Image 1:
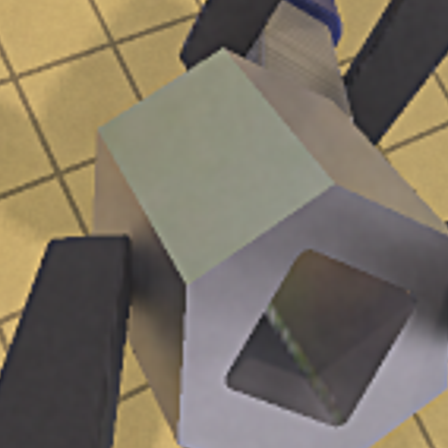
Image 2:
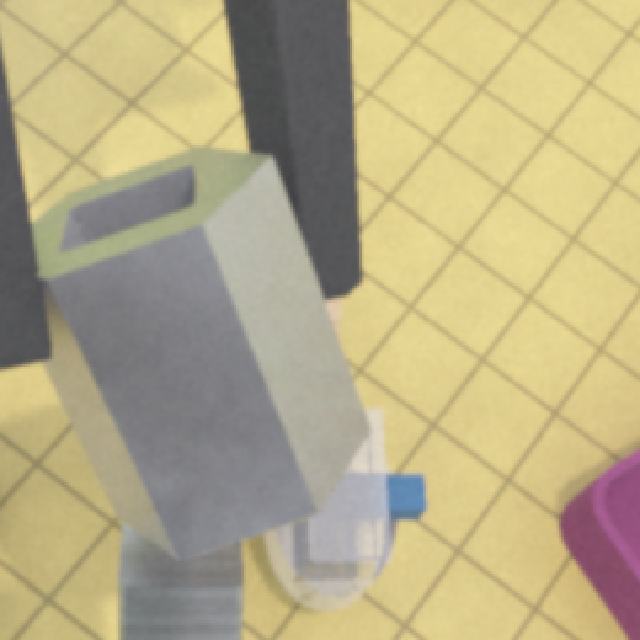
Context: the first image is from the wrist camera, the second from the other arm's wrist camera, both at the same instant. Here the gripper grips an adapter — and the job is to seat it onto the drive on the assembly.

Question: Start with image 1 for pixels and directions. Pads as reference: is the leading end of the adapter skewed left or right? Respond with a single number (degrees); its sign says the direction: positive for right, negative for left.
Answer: -19

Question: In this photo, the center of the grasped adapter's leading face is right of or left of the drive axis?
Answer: Left

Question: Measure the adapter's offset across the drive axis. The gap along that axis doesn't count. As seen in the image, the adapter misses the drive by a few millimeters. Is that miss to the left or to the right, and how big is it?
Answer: To the left, 7 mm

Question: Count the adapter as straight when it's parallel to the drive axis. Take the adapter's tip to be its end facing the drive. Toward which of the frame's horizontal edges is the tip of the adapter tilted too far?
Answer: Toward the top edge

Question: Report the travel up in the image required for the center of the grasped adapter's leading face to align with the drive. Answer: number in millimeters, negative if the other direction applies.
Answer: -1

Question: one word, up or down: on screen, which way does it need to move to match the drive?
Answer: down

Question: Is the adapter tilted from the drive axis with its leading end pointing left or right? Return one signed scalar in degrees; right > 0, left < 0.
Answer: -18

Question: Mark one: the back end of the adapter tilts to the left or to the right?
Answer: right
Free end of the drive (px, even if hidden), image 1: x=281, y=168
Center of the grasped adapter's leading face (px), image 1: x=214, y=179
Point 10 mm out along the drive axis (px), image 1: x=283, y=194
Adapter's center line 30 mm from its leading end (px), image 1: x=318, y=332
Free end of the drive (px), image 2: x=181, y=551
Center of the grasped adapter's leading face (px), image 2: x=244, y=476
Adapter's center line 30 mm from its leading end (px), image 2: x=134, y=218
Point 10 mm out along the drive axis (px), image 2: x=182, y=468
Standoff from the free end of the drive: 7 mm
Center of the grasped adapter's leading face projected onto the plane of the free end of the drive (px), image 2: x=242, y=536
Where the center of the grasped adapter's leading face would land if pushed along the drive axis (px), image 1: x=215, y=160

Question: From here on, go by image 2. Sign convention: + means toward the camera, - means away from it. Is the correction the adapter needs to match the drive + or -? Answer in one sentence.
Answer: The correction is +.

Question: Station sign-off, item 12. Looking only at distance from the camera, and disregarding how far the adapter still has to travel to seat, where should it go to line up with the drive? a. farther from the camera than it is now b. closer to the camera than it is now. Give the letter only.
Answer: b
